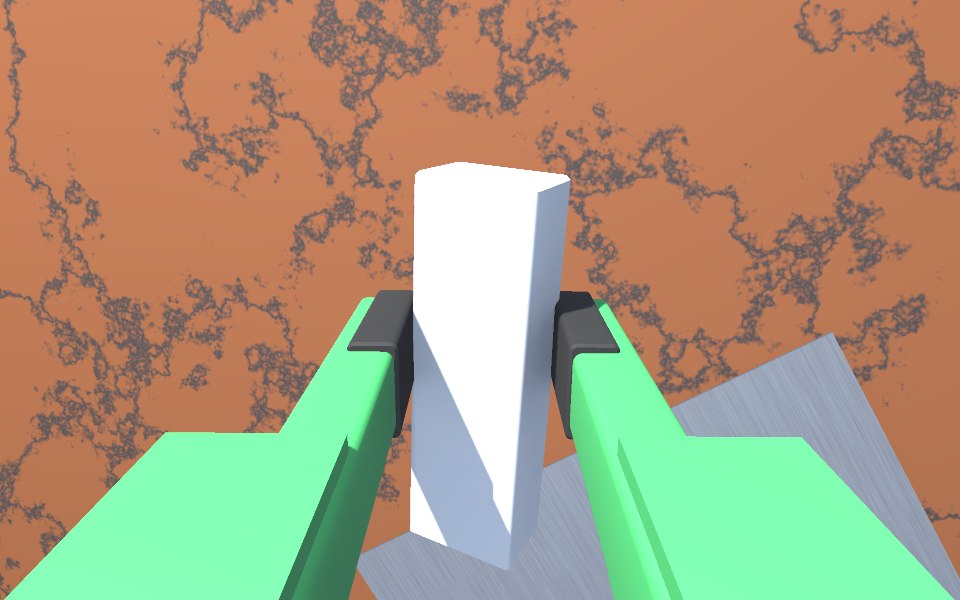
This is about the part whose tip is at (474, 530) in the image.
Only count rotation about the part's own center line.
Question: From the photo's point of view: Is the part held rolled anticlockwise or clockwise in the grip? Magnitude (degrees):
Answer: clockwise, 27°
